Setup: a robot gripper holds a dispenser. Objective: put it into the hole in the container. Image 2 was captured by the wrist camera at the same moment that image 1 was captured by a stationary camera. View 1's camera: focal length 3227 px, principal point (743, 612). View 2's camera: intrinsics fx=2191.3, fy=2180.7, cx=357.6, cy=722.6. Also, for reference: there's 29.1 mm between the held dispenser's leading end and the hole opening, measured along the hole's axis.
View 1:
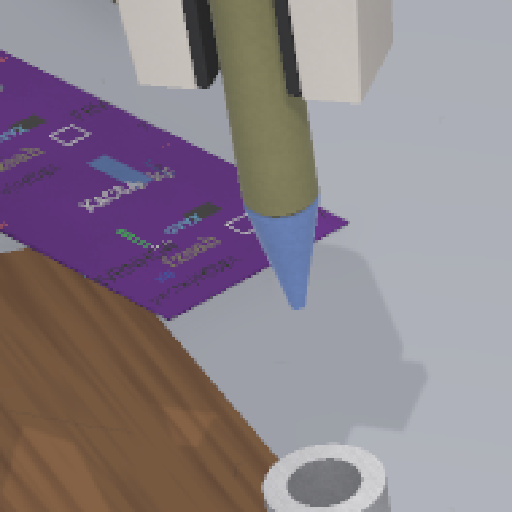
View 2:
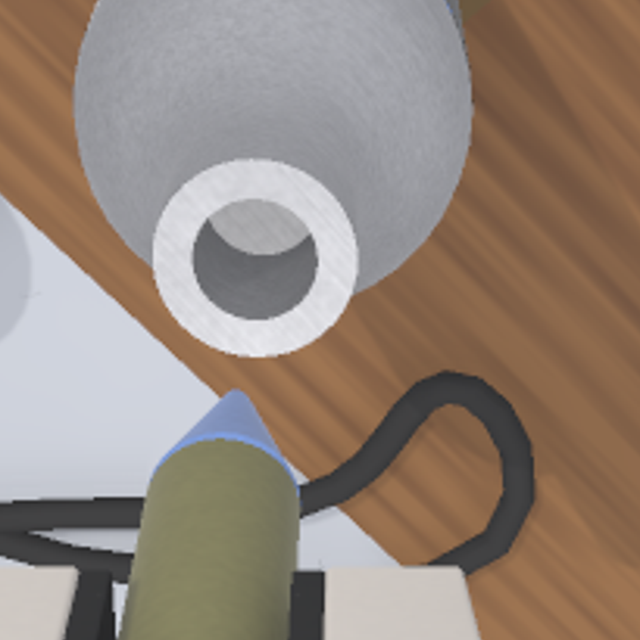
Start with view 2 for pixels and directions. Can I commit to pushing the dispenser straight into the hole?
Yes. It's lined up and straight, so guide it straight in.
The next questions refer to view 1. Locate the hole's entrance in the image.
(324, 482)
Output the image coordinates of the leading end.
(297, 304)
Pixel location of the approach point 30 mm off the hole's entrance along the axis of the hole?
(295, 299)
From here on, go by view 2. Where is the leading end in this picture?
(236, 403)
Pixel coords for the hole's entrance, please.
(255, 260)
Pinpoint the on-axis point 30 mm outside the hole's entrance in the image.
(237, 406)
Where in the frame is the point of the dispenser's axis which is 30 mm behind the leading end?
(210, 609)
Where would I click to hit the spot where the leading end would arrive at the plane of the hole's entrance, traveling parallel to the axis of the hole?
(253, 261)
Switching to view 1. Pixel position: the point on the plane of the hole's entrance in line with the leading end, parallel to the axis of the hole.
(325, 482)
